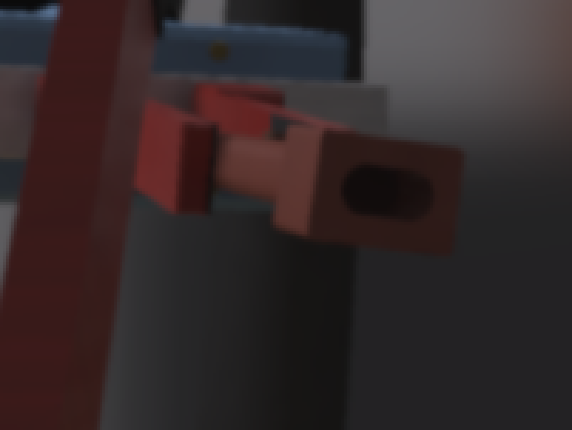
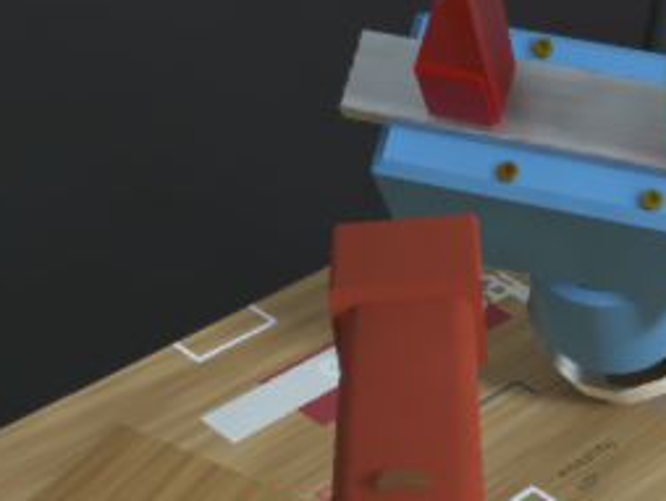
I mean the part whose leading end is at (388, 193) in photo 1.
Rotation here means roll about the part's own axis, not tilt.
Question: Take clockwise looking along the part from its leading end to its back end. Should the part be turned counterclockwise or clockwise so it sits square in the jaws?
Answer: counterclockwise
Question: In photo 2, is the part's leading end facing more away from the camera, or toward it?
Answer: away
